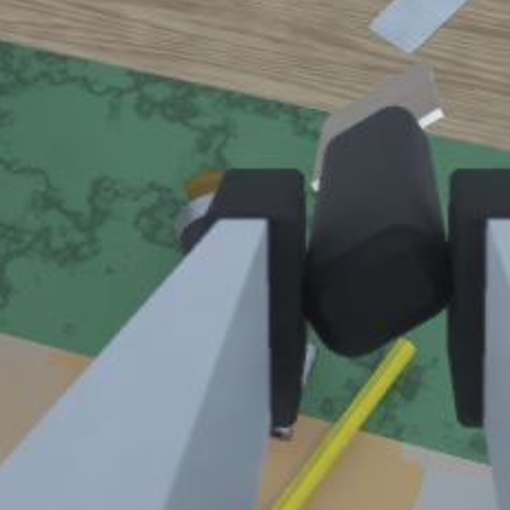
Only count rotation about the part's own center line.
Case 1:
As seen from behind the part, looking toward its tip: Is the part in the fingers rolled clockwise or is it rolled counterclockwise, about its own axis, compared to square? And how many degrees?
counterclockwise, 31 degrees
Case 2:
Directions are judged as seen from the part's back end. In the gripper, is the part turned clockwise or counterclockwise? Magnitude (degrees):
counterclockwise, 31 degrees
